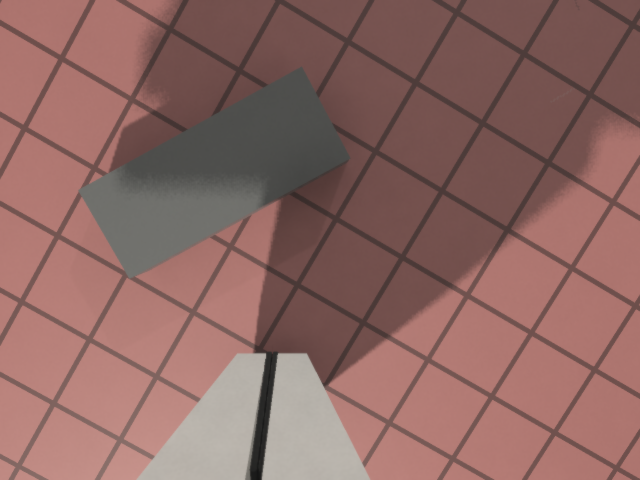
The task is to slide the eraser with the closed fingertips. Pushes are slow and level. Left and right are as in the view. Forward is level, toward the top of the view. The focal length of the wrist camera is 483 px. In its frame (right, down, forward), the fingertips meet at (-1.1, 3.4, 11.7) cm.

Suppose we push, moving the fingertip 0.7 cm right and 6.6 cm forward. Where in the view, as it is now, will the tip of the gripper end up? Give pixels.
(302, 100)

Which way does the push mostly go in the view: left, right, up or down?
up

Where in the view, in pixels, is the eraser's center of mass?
(219, 175)

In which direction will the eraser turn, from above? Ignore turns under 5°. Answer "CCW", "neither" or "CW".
CCW
